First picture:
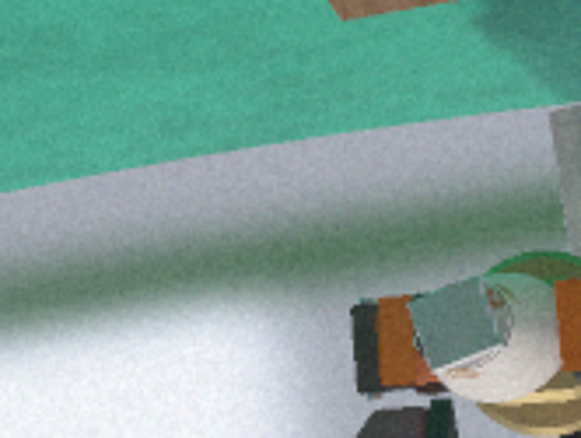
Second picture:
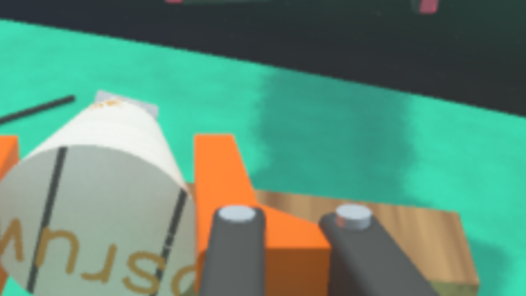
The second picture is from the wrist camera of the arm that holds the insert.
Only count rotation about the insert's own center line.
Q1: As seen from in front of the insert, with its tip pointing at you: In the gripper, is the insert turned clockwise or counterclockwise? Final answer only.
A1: counterclockwise

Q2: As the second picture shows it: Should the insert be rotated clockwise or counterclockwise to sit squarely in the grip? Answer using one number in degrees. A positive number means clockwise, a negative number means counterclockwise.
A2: -16
